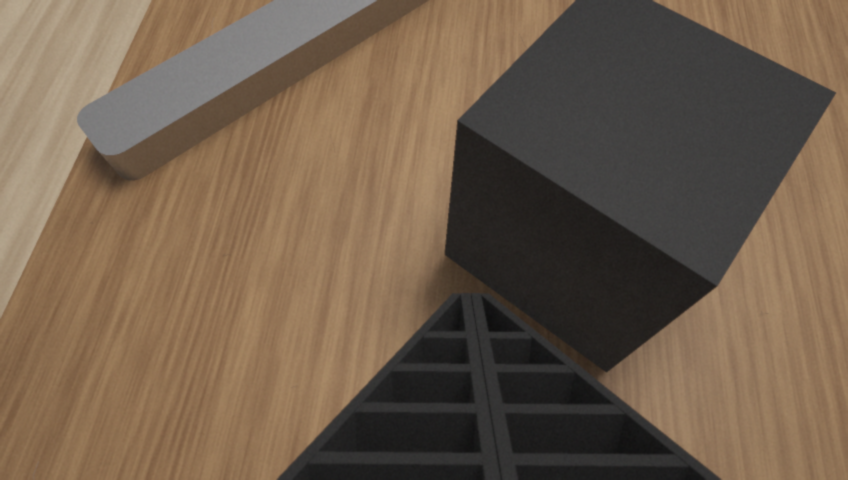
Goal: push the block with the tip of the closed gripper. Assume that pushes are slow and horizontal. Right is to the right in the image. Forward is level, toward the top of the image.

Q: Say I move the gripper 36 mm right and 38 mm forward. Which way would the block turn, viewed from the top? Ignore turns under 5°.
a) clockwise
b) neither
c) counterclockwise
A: b

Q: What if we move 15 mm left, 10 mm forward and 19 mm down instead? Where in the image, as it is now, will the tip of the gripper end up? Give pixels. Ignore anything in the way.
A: [399, 307]

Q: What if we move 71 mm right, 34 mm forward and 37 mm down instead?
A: [696, 251]

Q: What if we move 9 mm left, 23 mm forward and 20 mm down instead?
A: [423, 262]

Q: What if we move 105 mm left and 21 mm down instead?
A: [26, 348]

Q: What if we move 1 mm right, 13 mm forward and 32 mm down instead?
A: [462, 312]

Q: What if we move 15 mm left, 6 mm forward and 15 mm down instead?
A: [400, 317]
